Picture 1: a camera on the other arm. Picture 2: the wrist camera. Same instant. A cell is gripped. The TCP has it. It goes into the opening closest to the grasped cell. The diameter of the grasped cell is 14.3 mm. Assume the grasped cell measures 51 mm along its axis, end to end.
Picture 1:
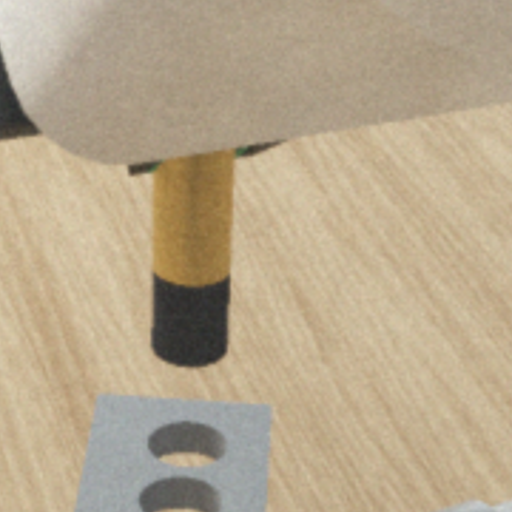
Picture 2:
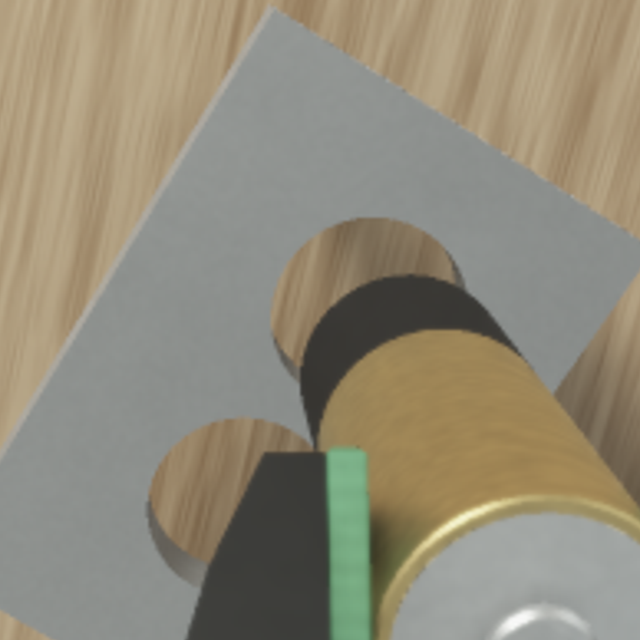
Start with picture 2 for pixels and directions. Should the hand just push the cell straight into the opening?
Yes. It's lined up and straight, so slide it straight in.
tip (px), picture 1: [189, 349]
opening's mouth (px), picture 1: [187, 443]
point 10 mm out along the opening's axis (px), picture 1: [188, 400]
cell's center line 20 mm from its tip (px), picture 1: [191, 252]
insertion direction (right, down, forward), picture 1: [-0.10, 0.76, 0.65]
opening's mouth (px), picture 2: [369, 316]
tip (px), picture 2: [403, 376]
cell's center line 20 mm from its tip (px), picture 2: [443, 458]
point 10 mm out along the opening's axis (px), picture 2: [382, 344]
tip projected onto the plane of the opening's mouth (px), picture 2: [372, 312]
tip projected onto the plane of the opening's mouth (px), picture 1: [188, 442]
